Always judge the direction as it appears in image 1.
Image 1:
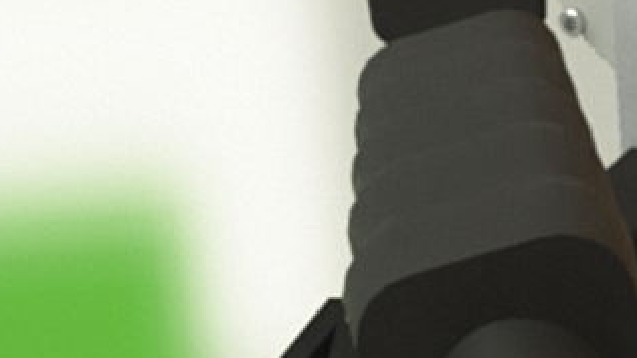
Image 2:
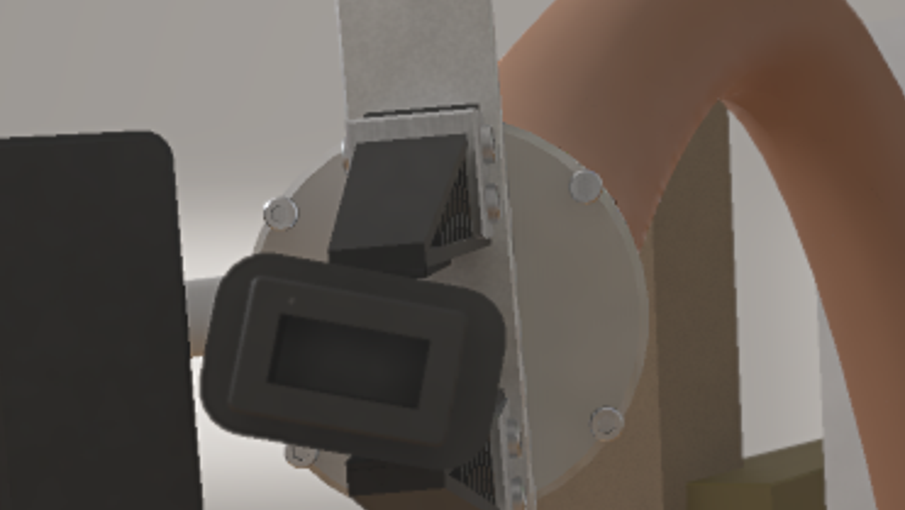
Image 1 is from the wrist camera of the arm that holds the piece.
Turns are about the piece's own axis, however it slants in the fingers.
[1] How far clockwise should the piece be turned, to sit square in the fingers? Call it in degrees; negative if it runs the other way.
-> 15.6
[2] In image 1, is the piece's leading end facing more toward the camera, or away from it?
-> Away
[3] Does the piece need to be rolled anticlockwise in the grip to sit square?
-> No
